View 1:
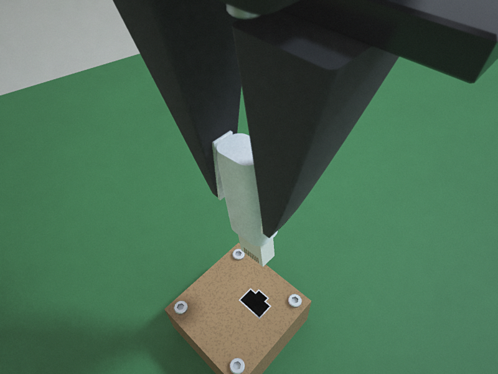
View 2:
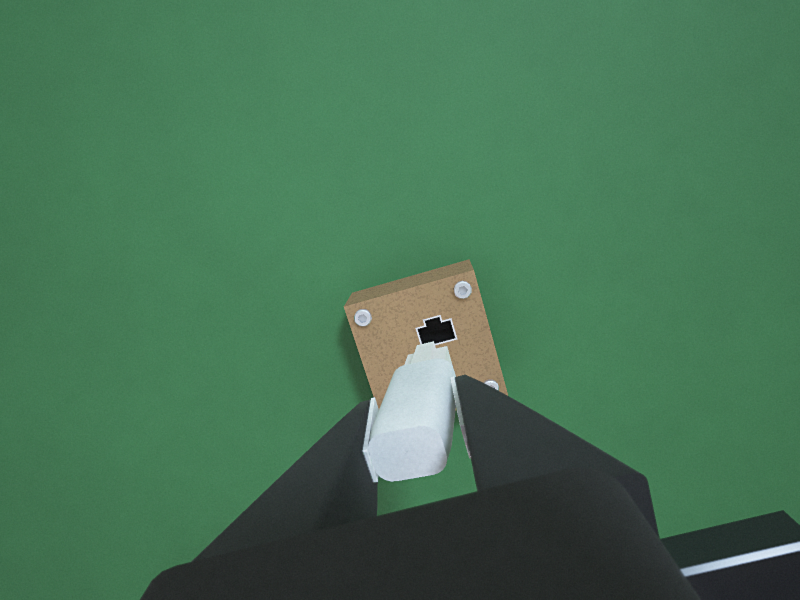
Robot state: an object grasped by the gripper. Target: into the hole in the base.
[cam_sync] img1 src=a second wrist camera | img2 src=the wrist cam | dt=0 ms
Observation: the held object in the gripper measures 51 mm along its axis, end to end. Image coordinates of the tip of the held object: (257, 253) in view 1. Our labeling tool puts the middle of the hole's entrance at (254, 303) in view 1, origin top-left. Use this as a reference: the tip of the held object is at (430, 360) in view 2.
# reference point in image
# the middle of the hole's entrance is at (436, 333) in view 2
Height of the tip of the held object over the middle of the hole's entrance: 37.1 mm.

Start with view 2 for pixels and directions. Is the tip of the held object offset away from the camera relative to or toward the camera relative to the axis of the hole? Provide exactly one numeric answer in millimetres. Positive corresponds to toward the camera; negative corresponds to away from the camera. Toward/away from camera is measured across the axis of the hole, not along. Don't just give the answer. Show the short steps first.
View 2: tip at (430, 360), hole at (436, 333)
View 1: tip at (257, 253), hole at (254, 303)
Let g be the gap along the axis, d the offset away from view 2's camera, and s the offset to the right in view 2
s ≈ -2.1 mm
In view 2 it looks 7.7 mm out along the axis: 0.3 g + 0.95 d + 0.02 s = 7.7
In view 1 it looks 18.2 mm out along the axis: 0.4 g - 0.47 d - 0.79 s = 18.2
Solving: g = 37.1 mm, d = -3.6 mm
Answer: 3.6
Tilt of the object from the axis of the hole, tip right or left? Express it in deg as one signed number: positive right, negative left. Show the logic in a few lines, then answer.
Tip at (430, 360)
50 mm back along its center line: (407, 452)
If it were straight, that would be at (431, 447)
The difference has a component of 23.7 px left
At about 5.0 px/mm, that's 23.7 / 5.0 = 4.7 mm
Its back end leans asin(4.7 / 50) = 5° that way, so its tip points right
Answer: 5
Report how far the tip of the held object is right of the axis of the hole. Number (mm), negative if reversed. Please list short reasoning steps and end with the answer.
Tip at (430, 360), hole at (436, 333)
Gap along the axis ≈ 37.1 mm
Pushed straight in, it lands at (430, 324)
Its miss has a component of 6.0 px left
Scale that way ≈ 2.84 px/mm
Offset = 6.0 / 2.84 = 2.1 mm
Answer: -2.1
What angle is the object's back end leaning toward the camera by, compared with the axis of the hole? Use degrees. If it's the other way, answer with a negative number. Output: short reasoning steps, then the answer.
Tip at (430, 360)
50 mm back along its center line: (407, 452)
If it were straight, that would be at (431, 447)
The difference has a component of 5.2 px away from the camera
At about 4.53 px/mm, that's 5.2 / 4.53 = 1.1 mm
Its back end leans asin(1.1 / 50) = 1° that way, so its tip points toward the camera
Answer: -1
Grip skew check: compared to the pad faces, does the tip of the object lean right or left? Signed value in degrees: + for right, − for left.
8
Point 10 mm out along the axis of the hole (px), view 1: (254, 293)
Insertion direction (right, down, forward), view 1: [0.03, 0.67, 0.74]
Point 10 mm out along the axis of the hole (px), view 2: (436, 342)
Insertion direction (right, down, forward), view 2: [0.05, -0.24, 0.97]
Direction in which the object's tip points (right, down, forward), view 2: [0.14, -0.27, 0.95]
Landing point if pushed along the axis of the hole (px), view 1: (258, 295)
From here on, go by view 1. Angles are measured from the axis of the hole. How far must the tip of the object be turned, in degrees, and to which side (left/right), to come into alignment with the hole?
4 degrees, left
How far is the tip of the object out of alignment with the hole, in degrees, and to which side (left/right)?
4 degrees, right
